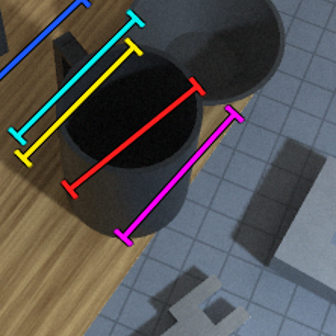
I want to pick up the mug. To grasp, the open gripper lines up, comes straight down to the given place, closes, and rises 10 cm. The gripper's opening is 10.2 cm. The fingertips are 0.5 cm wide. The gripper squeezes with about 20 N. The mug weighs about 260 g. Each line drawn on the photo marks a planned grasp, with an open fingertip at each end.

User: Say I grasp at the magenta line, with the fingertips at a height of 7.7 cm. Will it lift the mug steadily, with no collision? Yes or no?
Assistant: No
